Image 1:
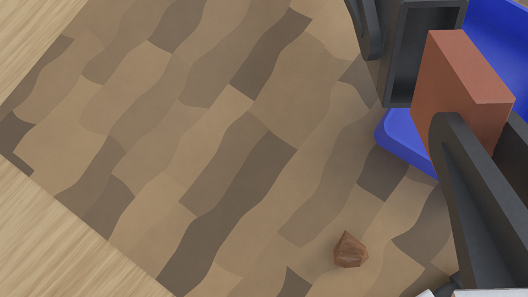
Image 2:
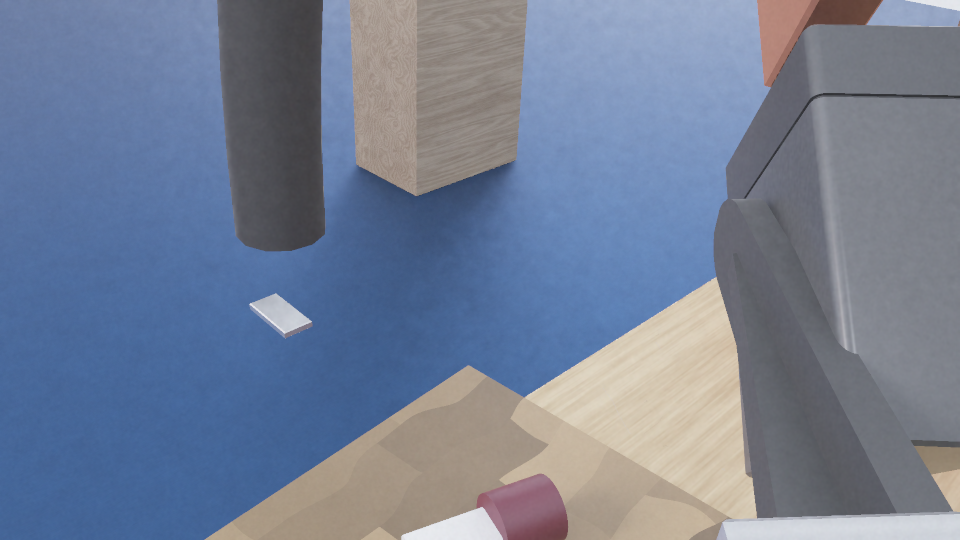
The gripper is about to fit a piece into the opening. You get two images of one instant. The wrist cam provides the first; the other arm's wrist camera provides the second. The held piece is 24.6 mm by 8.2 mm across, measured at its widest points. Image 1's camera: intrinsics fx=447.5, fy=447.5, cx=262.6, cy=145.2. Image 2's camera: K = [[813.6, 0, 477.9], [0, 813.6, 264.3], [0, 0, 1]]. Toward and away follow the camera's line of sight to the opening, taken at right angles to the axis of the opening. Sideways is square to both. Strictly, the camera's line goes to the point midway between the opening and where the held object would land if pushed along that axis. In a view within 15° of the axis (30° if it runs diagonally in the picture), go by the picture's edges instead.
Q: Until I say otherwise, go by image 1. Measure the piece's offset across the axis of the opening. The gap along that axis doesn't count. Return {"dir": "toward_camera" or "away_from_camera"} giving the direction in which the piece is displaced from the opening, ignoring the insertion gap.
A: {"dir": "toward_camera"}
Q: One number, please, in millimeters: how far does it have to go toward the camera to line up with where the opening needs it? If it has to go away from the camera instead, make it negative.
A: -1.1 mm
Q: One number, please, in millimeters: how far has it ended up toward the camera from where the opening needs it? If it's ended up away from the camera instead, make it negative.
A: +1.1 mm
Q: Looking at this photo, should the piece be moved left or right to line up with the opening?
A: It should be moved left.
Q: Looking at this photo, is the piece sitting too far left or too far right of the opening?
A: It's sitting too far right.
